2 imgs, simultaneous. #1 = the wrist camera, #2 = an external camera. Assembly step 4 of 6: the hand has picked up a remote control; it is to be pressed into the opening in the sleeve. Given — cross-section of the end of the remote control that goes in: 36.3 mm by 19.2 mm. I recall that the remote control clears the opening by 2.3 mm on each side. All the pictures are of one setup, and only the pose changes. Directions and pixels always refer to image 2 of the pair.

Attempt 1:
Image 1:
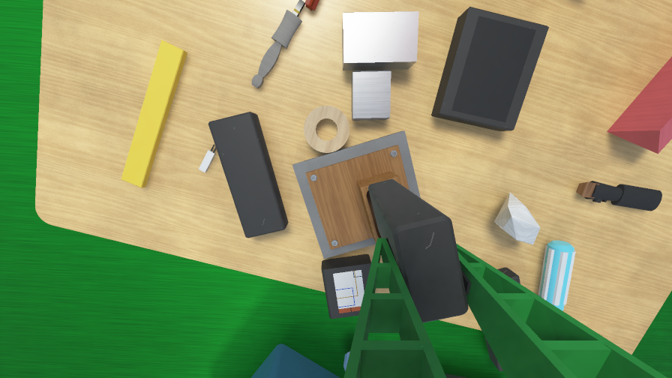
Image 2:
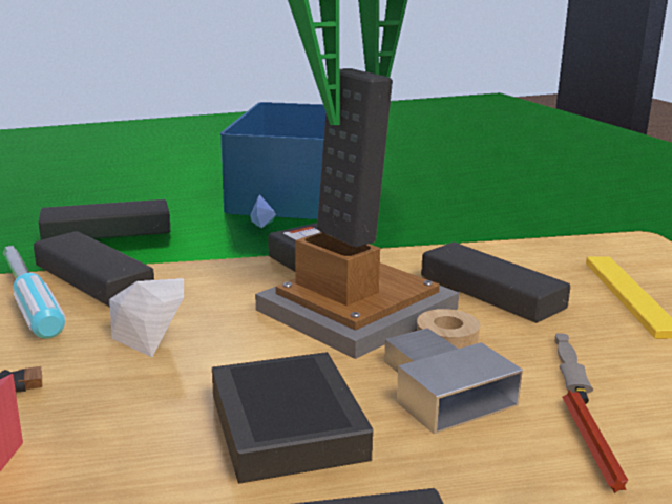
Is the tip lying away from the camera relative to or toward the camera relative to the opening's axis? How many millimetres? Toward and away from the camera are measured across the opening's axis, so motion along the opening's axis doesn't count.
toward, 4.1 mm
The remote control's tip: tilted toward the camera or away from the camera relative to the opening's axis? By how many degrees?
0°
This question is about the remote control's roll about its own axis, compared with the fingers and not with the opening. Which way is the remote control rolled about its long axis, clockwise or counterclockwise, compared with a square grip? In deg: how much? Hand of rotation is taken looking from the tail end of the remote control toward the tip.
counterclockwise, 15°
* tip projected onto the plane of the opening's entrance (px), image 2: (345, 246)
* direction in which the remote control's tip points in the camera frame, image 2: [-0.08, 0.93, 0.37]
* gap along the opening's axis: 6.5 mm

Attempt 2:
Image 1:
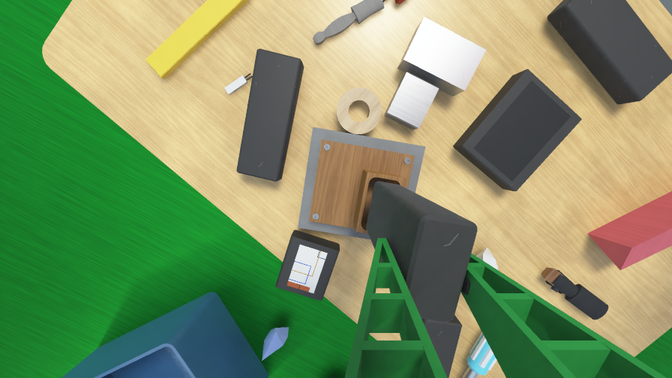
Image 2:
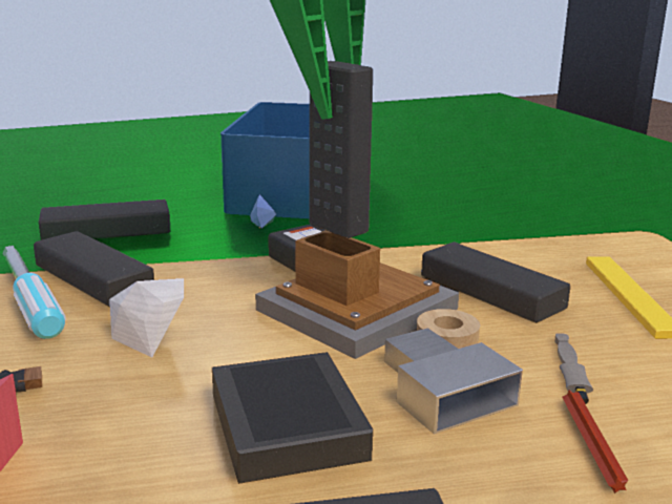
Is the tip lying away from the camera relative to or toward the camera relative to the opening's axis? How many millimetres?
toward, 0.4 mm
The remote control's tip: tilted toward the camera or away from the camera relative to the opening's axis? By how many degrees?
0°
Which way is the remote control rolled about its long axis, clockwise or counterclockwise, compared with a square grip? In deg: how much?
clockwise, 10°
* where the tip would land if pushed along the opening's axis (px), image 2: (338, 244)
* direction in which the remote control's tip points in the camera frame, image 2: [-0.01, 0.93, 0.37]
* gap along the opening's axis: 10.4 mm

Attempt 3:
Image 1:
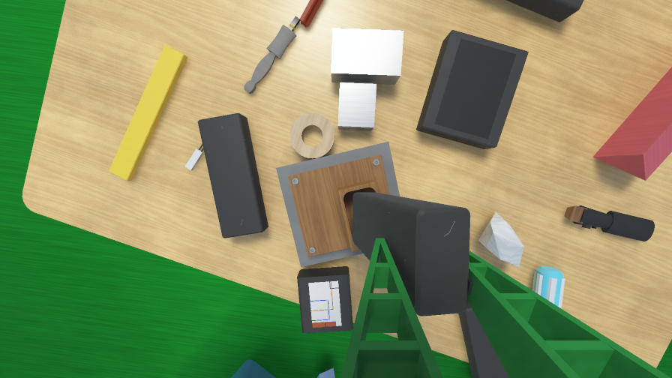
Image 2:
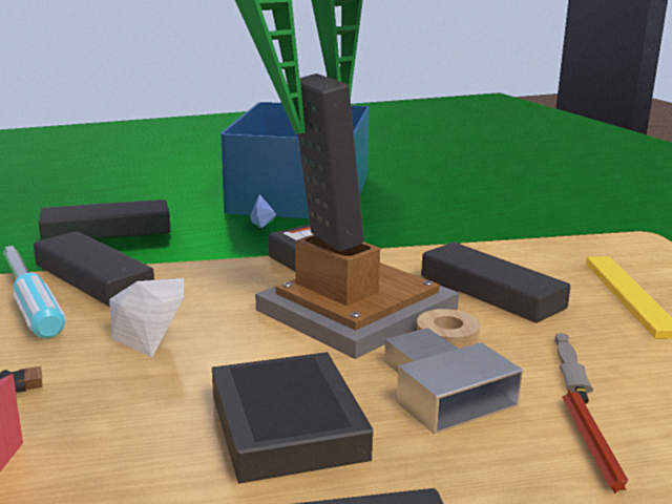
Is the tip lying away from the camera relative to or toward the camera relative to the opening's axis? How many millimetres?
toward, 0.4 mm
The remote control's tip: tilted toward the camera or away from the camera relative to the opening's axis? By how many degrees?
away, 7°
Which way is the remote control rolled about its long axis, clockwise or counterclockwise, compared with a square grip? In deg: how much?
0°
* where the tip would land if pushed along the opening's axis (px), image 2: (336, 244)
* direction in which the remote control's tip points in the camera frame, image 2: [0.10, 0.88, 0.47]
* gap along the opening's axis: 3.9 mm

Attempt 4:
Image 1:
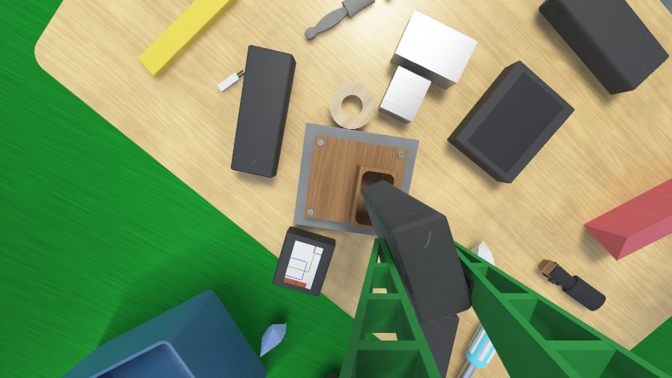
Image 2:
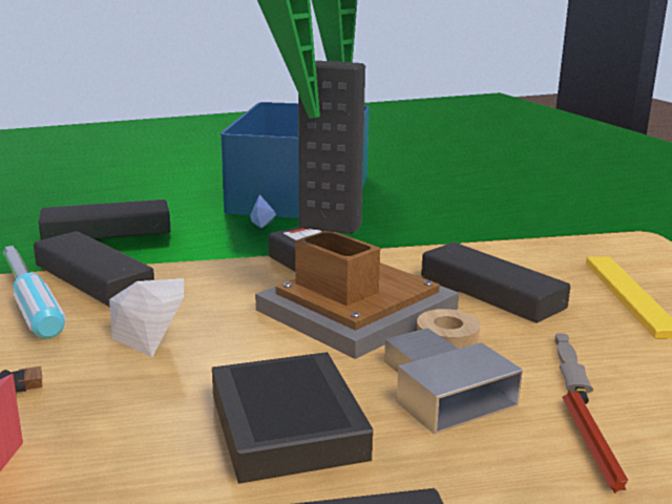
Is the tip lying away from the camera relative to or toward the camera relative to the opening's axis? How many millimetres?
0.0 mm
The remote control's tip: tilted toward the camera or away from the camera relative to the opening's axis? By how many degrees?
0°
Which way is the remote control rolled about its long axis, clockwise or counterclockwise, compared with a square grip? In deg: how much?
counterclockwise, 20°
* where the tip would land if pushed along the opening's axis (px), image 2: (329, 243)
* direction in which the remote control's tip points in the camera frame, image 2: [-0.01, 0.93, 0.37]
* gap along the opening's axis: 11.2 mm

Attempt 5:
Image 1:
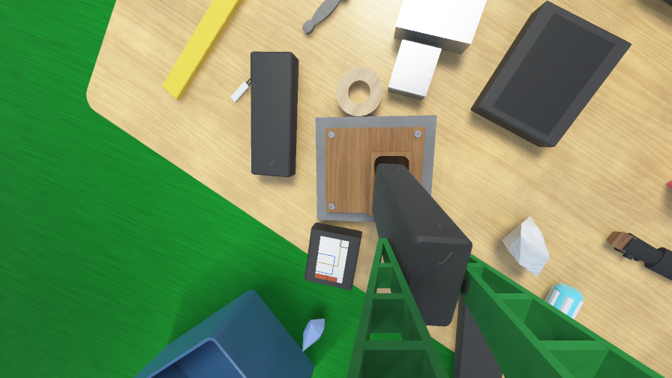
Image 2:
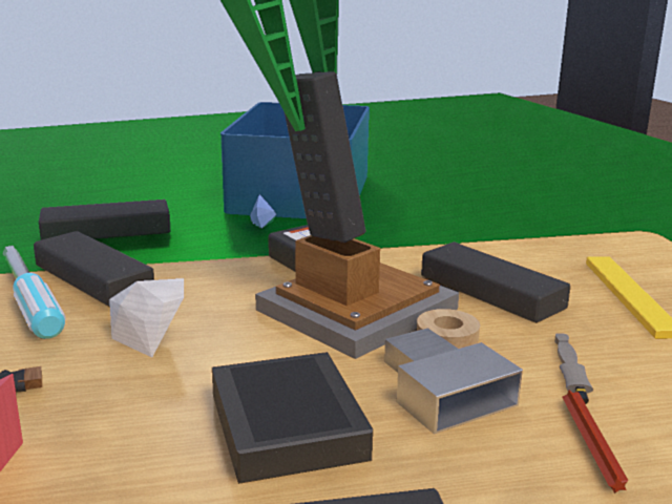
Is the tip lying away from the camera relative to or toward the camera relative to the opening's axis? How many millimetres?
away, 3.0 mm
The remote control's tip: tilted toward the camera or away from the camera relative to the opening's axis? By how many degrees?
toward, 2°
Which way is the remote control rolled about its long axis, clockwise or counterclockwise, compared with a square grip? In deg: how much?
clockwise, 3°
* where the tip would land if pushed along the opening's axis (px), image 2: (337, 242)
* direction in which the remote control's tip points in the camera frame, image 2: [0.18, 0.93, 0.33]
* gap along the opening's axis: 5.0 mm
